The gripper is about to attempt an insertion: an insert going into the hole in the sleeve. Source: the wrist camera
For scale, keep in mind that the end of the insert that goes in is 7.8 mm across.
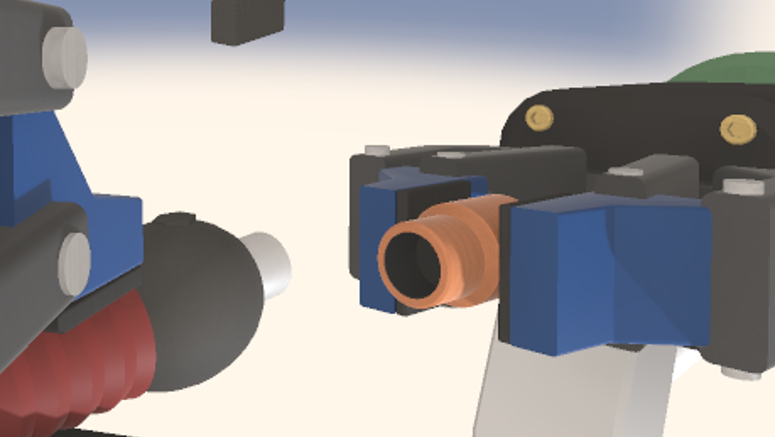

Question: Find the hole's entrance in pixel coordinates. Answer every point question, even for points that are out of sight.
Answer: (411, 265)
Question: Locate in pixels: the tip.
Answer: (267, 262)
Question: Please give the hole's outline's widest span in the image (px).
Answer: 67
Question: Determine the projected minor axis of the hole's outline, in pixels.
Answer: 53
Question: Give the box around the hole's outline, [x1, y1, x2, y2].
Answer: [384, 232, 439, 298]
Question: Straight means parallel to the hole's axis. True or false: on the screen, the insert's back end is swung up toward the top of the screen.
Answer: False
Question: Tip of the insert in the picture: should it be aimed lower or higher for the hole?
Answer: lower
